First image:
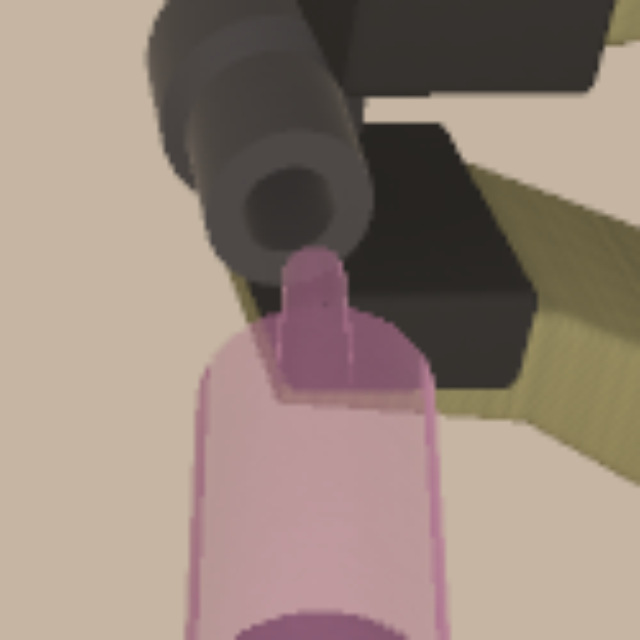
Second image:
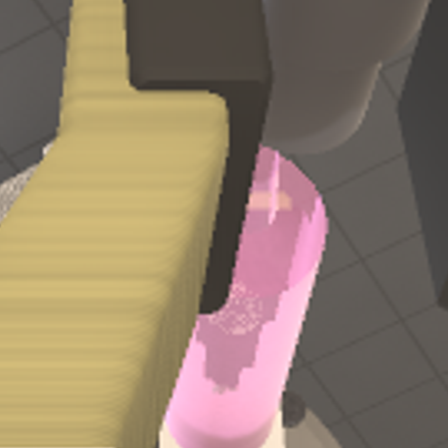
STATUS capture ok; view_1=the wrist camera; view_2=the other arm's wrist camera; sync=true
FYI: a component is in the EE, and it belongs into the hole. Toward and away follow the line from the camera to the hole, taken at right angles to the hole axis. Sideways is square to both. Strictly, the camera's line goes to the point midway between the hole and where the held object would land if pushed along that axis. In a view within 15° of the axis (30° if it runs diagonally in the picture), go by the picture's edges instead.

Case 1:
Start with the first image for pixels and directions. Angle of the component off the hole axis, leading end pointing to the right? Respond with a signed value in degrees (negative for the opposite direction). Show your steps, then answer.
Leading end at [313, 273]
20 mm back along its center line: [315, 488]
If it were straight, that would be at [369, 467]
The difference has a component of 58.0 px to the left
At about 19.69 px/mm, that's 58.0 / 19.69 = 2.9 mm
Its tail end leans asin(2.9 / 20) = 8° that way, so its leading end points to the right
=> 8
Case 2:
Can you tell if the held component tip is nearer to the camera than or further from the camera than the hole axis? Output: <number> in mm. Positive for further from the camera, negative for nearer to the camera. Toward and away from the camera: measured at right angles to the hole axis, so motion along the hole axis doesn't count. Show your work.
The first image: leading end at [313, 273], hole at [288, 210]
The second image: leading end at [256, 160], hole at [293, 89]
Let g be the gap along the axis, d the offset away from the first image's camera, and s the offset to the right in the first image
s ≈ 0.4 mm
In the first image it looks 3.8 mm out along the axis: 0.49 g + 0.87 d = 3.8
In the second image it looks -1.3 mm across the axis (right is positive): 1.0 d - 0.07 s = -1.3
Solving: g = 10.0 mm, d = -1.3 mm
=> -1.3
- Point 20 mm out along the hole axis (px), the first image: [338, 385]
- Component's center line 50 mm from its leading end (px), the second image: [227, 349]
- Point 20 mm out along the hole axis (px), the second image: [257, 224]
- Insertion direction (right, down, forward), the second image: [0.01, -0.63, -0.77]
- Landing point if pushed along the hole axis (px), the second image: [274, 88]
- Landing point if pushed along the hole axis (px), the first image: [290, 190]
